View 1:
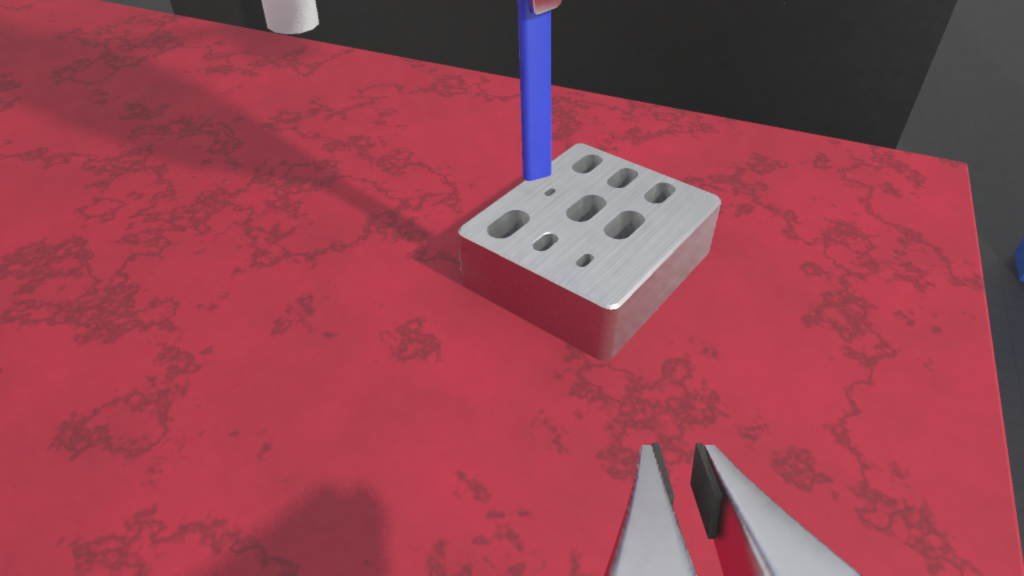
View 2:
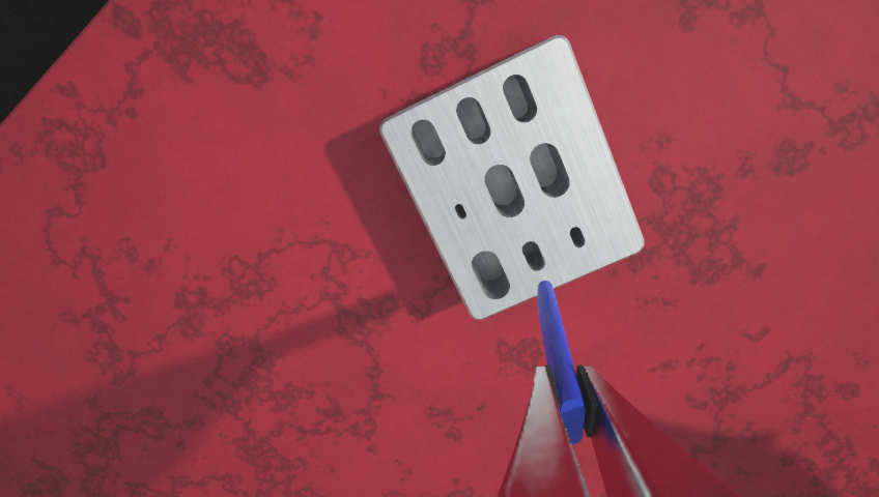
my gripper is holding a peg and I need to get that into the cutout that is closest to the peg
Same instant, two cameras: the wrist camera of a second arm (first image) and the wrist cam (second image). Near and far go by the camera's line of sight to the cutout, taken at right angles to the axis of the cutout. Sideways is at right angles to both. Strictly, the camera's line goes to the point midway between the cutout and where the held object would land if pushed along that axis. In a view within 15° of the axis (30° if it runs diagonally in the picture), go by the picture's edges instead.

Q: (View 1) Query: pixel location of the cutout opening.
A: (545, 241)
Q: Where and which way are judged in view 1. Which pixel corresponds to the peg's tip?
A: (537, 175)
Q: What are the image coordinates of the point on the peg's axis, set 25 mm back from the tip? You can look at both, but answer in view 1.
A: (536, 119)
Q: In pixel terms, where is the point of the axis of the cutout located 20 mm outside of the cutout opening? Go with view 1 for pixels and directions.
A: (547, 205)
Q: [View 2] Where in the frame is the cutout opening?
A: (533, 256)
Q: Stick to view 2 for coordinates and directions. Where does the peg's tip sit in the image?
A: (544, 295)
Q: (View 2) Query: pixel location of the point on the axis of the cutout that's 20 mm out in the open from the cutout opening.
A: (541, 270)
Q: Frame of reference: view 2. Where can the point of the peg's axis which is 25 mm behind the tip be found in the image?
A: (550, 321)
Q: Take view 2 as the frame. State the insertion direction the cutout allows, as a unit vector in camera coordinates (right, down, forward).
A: [0.00, -0.29, 0.96]
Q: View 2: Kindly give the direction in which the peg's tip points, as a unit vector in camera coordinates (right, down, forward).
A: [0.11, -0.28, 0.95]
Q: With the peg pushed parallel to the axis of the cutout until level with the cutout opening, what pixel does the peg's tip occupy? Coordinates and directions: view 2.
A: (530, 266)
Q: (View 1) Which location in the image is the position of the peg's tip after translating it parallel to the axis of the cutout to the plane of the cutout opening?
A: (534, 242)
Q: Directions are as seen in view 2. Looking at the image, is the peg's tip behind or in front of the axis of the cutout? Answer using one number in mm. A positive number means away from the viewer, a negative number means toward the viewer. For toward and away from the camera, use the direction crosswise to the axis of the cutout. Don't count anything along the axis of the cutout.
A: 3.7
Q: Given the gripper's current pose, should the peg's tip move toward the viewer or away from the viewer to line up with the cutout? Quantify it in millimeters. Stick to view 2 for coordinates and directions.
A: 3.7 mm toward
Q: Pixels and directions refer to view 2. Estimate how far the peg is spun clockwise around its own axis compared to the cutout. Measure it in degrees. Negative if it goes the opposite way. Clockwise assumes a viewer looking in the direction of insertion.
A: 25
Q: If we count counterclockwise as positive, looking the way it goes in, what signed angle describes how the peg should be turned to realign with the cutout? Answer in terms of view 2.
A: 25°
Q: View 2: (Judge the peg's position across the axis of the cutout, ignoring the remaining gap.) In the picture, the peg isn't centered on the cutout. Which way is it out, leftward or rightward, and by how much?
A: Leftward, 3.5 mm
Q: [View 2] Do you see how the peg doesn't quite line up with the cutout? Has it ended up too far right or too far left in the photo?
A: It's ended up too far left.
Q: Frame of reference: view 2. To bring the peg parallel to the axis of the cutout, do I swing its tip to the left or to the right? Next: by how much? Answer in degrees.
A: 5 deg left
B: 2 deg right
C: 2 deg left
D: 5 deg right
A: A
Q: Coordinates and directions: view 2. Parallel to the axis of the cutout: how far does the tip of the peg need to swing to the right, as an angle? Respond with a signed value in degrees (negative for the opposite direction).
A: -5
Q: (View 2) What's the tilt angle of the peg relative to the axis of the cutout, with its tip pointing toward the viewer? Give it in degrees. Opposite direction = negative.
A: -3
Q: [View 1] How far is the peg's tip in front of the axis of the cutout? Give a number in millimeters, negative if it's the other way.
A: 1.3
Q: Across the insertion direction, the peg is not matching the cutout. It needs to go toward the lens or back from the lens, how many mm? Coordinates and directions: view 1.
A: Back from the lens, 1.3 mm.
